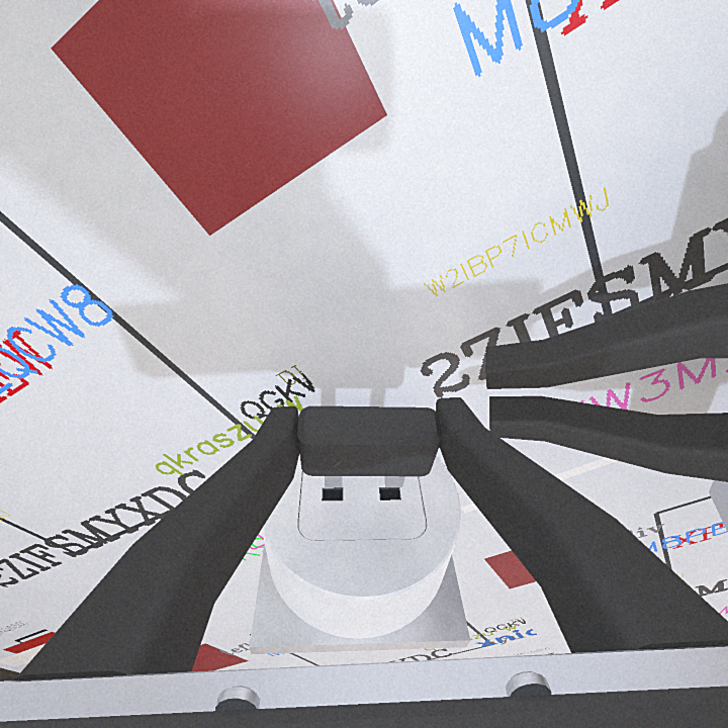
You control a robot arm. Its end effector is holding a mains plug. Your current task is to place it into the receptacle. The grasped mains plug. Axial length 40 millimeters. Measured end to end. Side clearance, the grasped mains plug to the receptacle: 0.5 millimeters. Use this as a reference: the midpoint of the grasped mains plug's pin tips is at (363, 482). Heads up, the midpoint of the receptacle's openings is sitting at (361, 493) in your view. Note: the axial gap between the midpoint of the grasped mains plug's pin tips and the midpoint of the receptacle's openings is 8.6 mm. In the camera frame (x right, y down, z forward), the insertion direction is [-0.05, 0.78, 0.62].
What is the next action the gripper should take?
Swing the mains plug's rear end 10 degrees to the far side, pivoting on its leading end. Move the mains plug 1 mm to the far side. Then slide it straight in.
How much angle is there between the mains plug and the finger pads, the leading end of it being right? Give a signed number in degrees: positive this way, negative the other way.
-5
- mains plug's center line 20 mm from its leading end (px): (366, 455)
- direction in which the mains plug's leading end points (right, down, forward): [-0.05, 0.66, 0.75]
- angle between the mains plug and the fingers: 63 degrees
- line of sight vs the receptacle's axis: 35 degrees
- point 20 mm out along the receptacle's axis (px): (363, 460)
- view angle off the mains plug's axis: 27 degrees
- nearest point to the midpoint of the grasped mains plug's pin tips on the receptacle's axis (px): (362, 480)
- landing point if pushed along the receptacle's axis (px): (362, 496)
